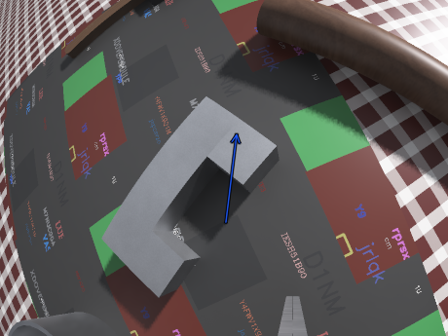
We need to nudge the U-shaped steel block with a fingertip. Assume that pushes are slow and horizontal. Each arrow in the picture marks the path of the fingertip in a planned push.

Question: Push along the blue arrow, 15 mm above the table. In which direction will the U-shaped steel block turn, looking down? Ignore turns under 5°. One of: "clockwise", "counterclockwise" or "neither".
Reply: counterclockwise
